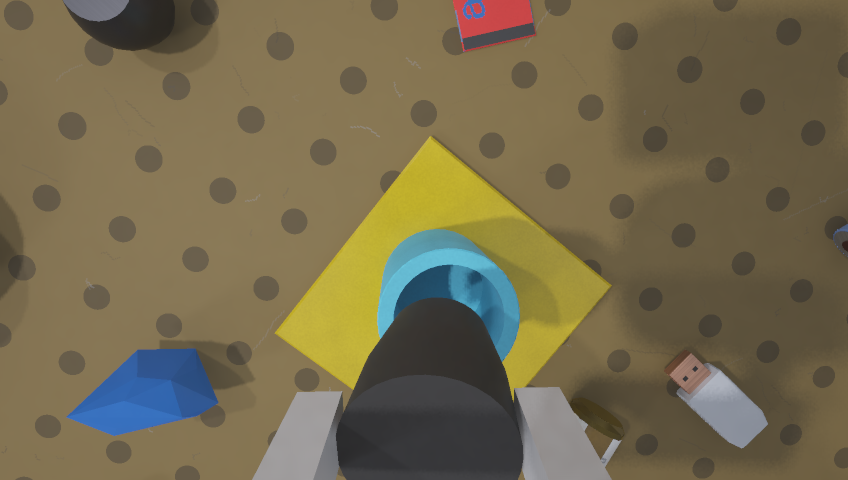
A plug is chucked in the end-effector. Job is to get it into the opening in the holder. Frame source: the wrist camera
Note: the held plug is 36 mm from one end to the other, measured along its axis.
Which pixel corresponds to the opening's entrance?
(449, 319)
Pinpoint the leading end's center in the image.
(438, 342)
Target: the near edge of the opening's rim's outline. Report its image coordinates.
(434, 266)
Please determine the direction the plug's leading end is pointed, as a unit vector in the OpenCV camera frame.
[0.08, -0.34, 0.94]
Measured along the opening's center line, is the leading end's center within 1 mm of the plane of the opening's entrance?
no
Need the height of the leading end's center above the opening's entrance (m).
0.018 m
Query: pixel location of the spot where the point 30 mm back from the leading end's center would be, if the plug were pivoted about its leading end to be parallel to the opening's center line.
(452, 401)
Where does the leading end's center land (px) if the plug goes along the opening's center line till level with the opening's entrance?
(433, 319)
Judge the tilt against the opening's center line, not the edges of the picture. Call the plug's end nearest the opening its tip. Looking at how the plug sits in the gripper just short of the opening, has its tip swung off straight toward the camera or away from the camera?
Its tip has swung 9° toward the camera.
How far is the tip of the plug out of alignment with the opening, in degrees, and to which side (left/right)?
11 degrees, right
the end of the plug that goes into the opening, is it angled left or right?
right
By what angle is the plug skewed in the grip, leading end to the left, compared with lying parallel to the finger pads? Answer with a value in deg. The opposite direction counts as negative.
-5
